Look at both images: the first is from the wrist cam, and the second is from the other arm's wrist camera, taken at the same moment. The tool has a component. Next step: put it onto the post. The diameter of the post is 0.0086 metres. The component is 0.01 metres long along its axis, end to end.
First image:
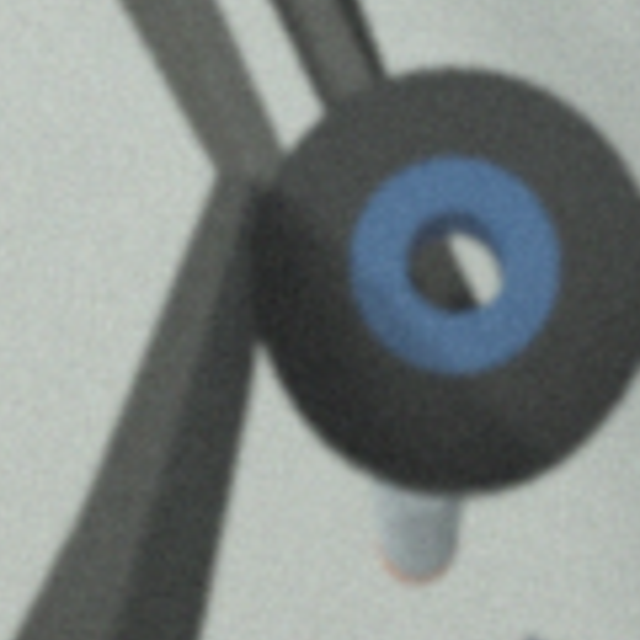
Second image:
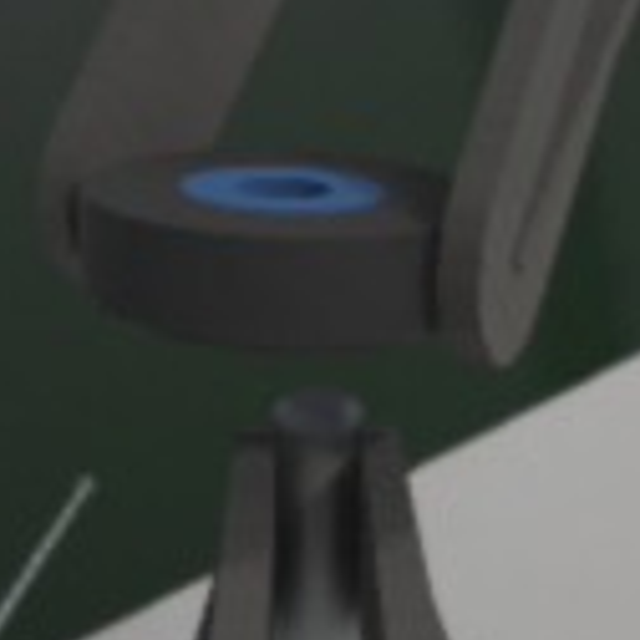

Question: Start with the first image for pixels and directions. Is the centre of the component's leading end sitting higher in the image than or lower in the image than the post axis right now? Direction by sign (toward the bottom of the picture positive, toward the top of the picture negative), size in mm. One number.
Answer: -3
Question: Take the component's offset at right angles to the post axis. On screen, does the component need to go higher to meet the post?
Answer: No
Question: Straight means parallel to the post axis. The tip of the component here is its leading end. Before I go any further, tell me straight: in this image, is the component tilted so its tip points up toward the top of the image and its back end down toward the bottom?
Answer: Yes
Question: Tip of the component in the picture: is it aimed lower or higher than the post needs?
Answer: higher
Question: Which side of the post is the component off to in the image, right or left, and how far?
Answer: Right, 3 mm
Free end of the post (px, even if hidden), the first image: (422, 347)
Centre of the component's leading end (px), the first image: (452, 284)
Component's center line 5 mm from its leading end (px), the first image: (453, 272)
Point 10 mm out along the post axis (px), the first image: (423, 319)
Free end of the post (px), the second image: (317, 399)
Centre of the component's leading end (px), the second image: (278, 289)
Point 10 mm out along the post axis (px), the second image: (318, 301)
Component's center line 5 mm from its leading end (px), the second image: (280, 236)
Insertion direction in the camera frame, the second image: [0.00, 0.98, 0.22]
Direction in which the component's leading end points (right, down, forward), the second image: [-0.04, 0.99, 0.15]
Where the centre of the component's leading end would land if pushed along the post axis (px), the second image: (279, 405)
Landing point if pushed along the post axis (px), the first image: (449, 319)
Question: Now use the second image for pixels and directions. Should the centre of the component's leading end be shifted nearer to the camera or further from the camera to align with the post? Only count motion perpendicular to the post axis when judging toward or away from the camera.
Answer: Further
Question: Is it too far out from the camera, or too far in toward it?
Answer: Too far in toward the camera, 1 mm.
